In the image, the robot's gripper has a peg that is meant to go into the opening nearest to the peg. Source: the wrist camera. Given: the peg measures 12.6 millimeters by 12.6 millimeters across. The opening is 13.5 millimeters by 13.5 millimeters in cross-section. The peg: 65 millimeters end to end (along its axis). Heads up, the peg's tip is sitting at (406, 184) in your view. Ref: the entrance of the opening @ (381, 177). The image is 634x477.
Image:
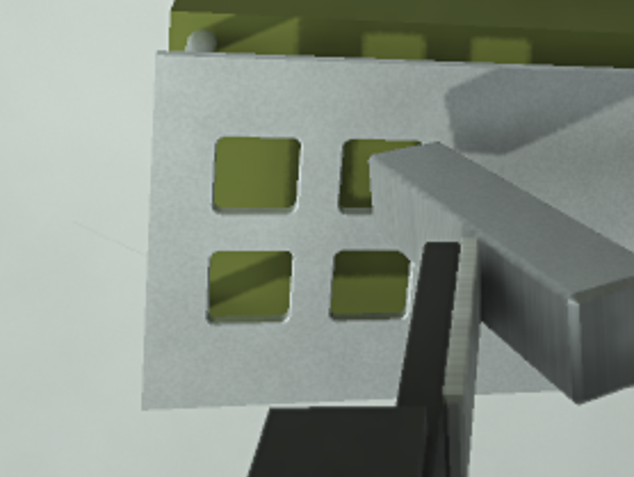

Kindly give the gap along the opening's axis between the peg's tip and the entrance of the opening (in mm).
11 mm

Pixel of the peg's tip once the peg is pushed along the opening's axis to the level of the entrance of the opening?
(399, 156)

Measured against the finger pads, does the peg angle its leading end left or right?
Left

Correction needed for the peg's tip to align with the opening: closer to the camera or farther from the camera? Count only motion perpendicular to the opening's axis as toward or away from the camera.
Farther

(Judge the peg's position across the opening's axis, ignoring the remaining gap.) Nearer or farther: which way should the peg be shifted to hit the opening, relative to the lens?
Farther

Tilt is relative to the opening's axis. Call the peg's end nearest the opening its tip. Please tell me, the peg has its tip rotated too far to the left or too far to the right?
Too far to the left.

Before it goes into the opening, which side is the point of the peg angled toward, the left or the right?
It's angled toward the left.

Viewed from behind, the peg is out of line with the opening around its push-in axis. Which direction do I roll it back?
Clockwise

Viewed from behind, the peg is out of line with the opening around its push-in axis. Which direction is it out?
Counterclockwise

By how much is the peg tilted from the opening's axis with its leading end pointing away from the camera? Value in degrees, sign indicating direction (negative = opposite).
5

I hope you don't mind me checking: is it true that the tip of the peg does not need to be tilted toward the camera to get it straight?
No
